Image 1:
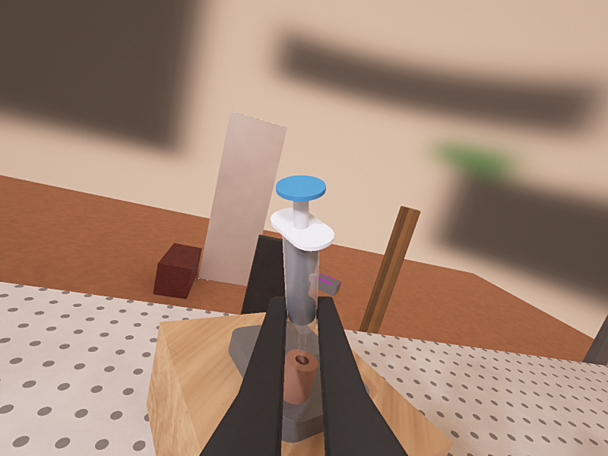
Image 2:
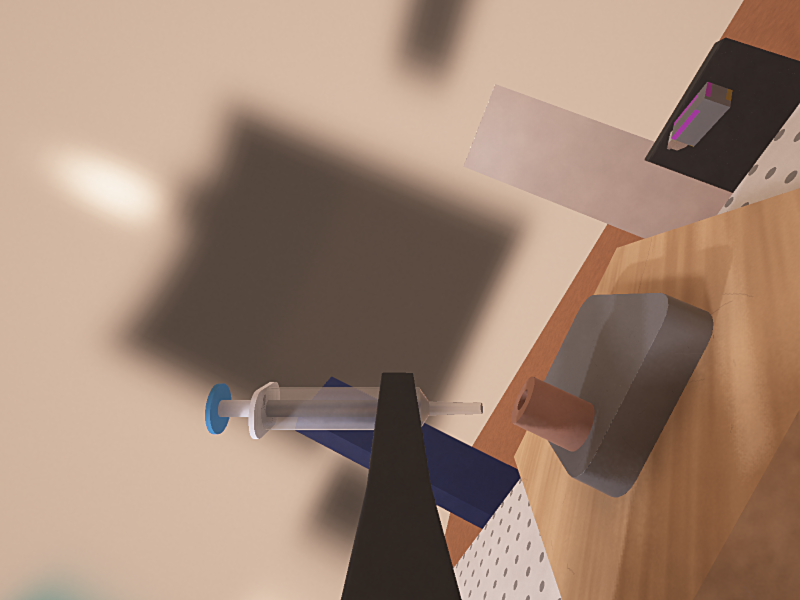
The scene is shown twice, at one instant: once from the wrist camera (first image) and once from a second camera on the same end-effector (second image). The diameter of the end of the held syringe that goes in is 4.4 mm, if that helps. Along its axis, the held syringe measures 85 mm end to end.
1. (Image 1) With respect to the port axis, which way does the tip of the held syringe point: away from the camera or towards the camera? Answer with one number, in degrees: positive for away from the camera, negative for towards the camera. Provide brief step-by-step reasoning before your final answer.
If it were straight, the held syringe would be seen about 57° from end-on
It's seen about 34° from end-on
Its back end leans 57 - 34 = 23° towards the camera, so its tip points away from the camera
So: 23
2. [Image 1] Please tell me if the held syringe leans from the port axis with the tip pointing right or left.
Right
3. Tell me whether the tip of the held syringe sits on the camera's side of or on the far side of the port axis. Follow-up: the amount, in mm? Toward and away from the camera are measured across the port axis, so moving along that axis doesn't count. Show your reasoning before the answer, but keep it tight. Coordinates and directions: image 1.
Image 1: tip at [302, 349], port at [302, 359]
Image 2: tip at [481, 408], port at [522, 399]
Let g be the gap along the axis, d the offset away from image 1's camera, and s the offset to the right in image 1
s ≈ -1.5 mm
In image 1 it looks 4.3 mm out along the axis: 0.82 g + 0.57 d = 4.3
In image 2 it looks 8.1 mm across the axis (down is positive): -0.8 d - 0.59 s = 8.1
Solving: g = 11.5 mm, d = -9.0 mm
So: Camera's side, 9.0 mm
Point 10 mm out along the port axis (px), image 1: [307, 343]
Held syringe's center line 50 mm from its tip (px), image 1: [301, 270]
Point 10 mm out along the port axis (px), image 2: [494, 386]
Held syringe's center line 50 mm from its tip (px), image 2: [326, 408]
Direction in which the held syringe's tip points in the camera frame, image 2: [1.00, 0.00, 0.01]
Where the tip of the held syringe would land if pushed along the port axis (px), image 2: [515, 424]
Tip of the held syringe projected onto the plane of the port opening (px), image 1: [296, 369]
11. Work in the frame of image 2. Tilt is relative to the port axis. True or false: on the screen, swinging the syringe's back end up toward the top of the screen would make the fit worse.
False
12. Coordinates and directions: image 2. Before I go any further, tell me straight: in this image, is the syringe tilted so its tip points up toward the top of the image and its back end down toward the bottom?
Yes
